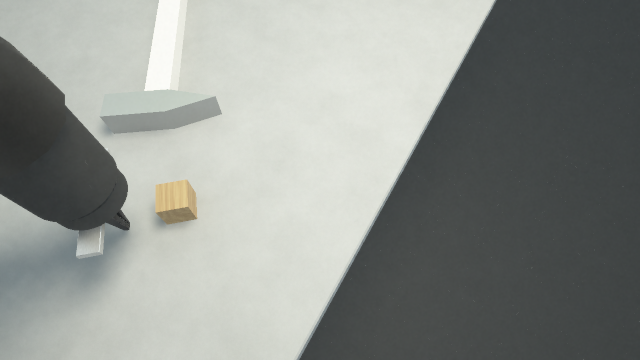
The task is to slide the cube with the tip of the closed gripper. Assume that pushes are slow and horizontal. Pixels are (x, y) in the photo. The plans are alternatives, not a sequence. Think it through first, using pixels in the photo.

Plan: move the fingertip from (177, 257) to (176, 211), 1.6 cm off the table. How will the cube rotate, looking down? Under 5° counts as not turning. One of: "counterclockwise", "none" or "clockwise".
Center of mass: (176, 202)
The line of the push goes through the center of mass.
That leaves almost no lever to turn it.
Answer: none

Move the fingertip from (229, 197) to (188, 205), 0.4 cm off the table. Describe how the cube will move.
Center of mass: (176, 202)
The line of the push goes through the center of mass.
That leaves almost no lever to turn it.
Answer: It slides along with almost no turn.

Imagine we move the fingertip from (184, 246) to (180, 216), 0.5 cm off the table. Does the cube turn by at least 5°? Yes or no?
Center of mass: (176, 202)
Looking along the push, its line passes 0.2 cm left of the center of mass.
That leaves almost no lever to turn it.
Answer: No

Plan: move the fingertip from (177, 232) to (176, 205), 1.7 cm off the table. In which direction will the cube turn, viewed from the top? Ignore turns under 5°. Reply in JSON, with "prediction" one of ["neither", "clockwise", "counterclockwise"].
Center of mass: (176, 202)
The line of the push goes through the center of mass.
That leaves almost no lever to turn it.
Answer: {"prediction": "neither"}

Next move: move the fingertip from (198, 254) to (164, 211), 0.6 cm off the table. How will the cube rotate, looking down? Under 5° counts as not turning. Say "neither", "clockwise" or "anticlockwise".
Center of mass: (176, 202)
Looking along the push, its line passes 1.5 cm left of the center of mass.
Pushing on the left turns it clockwise.
Answer: clockwise

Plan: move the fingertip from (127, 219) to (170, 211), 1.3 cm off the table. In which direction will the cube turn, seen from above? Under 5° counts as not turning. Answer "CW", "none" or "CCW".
Center of mass: (176, 202)
Looking along the push, its line passes 0.8 cm right of the center of mass.
Pushing on the right turns it counterclockwise.
Answer: CCW
